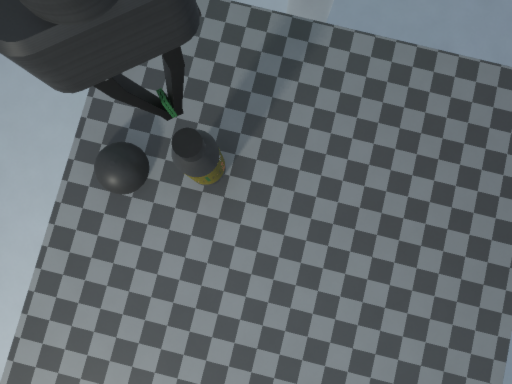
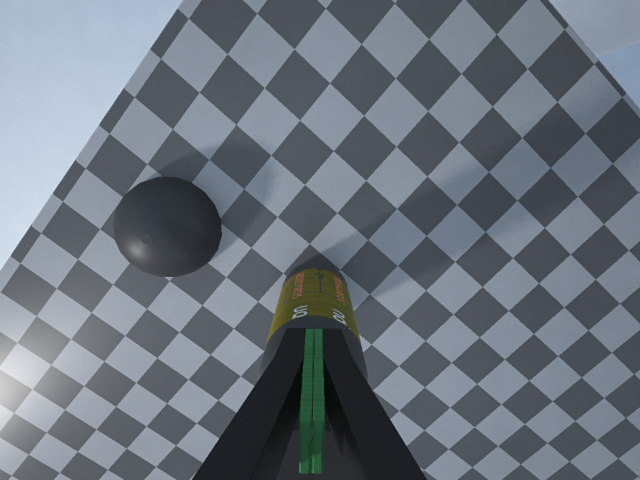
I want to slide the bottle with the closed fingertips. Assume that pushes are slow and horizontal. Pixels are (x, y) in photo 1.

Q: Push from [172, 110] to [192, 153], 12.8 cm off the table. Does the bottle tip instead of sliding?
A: Yes.
